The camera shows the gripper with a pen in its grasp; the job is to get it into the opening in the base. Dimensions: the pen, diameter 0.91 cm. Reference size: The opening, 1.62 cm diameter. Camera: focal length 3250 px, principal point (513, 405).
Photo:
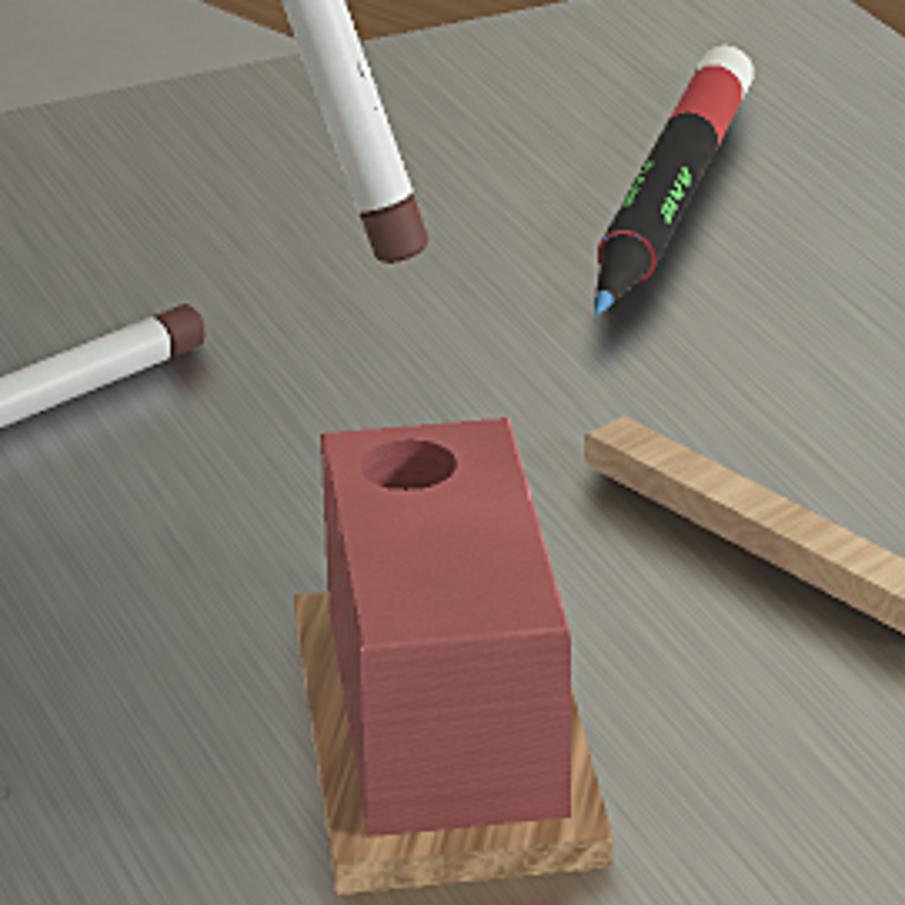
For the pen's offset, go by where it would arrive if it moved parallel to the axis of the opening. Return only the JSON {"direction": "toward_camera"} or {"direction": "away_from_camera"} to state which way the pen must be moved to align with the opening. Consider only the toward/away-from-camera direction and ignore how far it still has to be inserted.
{"direction": "away_from_camera"}

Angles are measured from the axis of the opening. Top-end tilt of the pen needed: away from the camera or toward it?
The top end needs tilting 12° toward the camera.

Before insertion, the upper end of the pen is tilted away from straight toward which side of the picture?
Left

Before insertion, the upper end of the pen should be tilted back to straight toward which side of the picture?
Right

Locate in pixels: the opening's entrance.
(408, 464)

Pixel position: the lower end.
(404, 254)

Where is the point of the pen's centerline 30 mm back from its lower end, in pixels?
(341, 78)

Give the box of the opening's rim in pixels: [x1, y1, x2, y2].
[359, 439, 456, 490]

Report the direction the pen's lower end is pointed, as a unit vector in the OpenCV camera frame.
[0.32, 0.90, 0.31]

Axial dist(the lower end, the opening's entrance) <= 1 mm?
no

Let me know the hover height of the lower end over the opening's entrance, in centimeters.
4.0 cm

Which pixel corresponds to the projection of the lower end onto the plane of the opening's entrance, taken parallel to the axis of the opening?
(411, 471)

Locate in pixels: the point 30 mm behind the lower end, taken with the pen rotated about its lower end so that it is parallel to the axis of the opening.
(398, 80)
